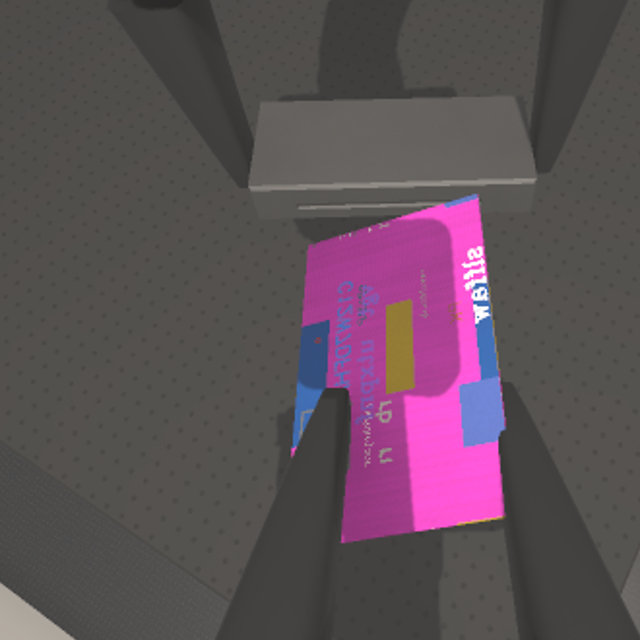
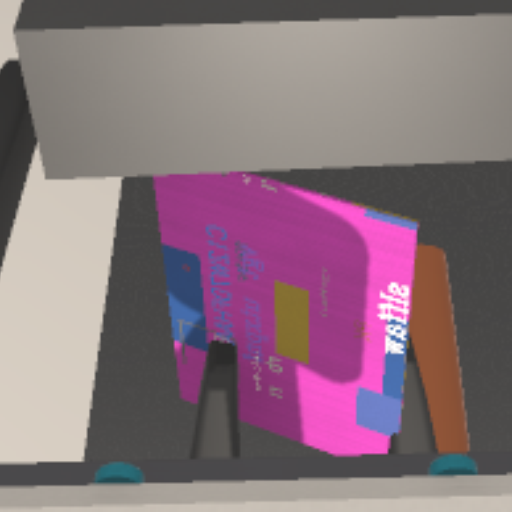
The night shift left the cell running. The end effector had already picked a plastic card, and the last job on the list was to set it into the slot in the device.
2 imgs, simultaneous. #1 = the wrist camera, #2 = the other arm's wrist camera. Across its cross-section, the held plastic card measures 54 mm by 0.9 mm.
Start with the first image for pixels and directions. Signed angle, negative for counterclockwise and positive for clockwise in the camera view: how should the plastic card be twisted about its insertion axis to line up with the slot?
23°

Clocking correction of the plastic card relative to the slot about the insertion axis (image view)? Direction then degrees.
CW 23 deg

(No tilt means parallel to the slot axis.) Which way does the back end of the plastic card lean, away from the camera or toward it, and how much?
Toward the camera, 2 degrees.

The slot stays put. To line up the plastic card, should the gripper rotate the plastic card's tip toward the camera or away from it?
Rotate the tip 2° toward the camera.

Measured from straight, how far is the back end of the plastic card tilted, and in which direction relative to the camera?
2°, toward the camera

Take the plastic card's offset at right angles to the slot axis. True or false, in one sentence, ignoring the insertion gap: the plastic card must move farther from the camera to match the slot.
True, it must move farther from the camera.

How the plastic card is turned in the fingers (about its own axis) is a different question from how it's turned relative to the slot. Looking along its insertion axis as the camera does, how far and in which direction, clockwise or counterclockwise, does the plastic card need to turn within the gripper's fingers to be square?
It needs to turn 23° clockwise in the fingers.
